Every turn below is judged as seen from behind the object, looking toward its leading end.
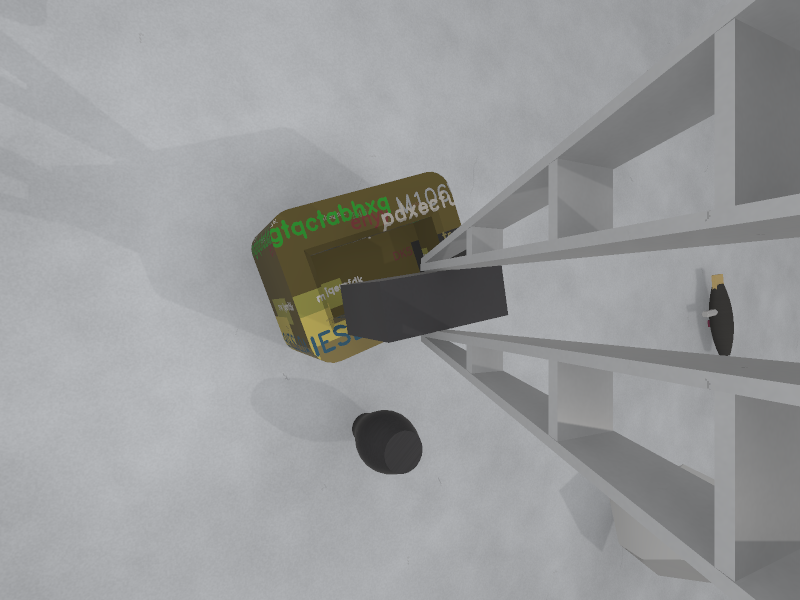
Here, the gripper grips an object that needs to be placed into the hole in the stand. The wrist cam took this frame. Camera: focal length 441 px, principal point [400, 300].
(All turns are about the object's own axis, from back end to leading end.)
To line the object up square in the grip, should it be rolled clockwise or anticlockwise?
clockwise
